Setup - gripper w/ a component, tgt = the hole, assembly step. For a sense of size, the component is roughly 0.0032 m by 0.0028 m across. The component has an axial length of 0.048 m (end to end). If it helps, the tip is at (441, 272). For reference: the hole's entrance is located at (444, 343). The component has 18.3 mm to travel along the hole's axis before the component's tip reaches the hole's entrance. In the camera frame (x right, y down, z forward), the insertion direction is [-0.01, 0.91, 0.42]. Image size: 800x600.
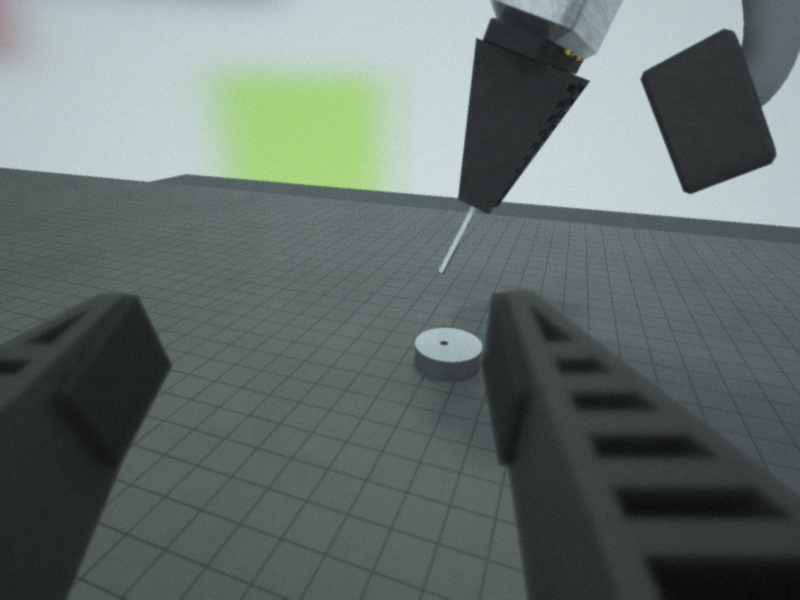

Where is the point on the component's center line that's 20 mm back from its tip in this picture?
(462, 231)

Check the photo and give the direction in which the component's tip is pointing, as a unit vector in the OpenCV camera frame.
[-0.44, 0.88, 0.17]

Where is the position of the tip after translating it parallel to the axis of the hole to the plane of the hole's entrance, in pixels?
(438, 310)

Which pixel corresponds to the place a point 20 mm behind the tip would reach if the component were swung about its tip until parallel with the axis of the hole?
(443, 228)

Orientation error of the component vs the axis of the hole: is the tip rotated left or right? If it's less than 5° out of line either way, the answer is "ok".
left

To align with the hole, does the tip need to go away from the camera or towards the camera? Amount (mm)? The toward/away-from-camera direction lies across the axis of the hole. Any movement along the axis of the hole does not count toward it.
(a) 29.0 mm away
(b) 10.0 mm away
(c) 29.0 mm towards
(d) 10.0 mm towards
c

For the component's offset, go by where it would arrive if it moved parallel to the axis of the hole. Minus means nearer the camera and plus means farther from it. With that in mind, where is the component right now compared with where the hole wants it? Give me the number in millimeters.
+29.0 mm

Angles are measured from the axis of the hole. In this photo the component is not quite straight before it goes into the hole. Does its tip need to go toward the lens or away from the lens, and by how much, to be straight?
Away from the lens, 17°

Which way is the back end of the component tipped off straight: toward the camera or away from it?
The back end is tipped away from the camera.

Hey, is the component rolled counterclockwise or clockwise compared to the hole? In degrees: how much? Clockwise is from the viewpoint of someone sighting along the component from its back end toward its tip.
Can't tell exactly from this view: probably between 42° clockwise and 15° counterclockwise. A closer look or another angle would help.

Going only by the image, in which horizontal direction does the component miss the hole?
Leftward

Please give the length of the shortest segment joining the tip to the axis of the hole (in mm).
29.2

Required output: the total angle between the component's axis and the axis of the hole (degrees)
29
